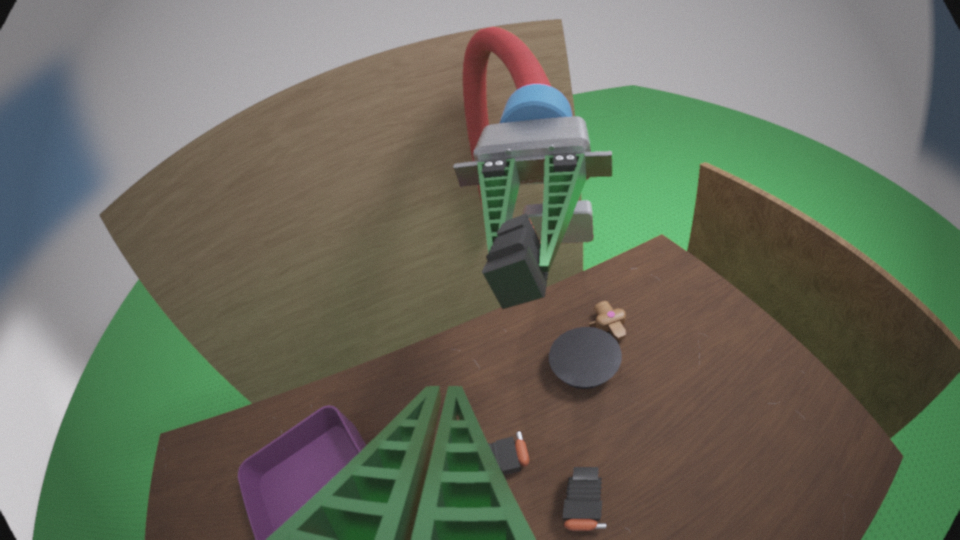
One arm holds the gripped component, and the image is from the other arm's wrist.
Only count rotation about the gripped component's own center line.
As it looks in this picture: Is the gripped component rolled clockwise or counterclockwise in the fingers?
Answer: Counterclockwise
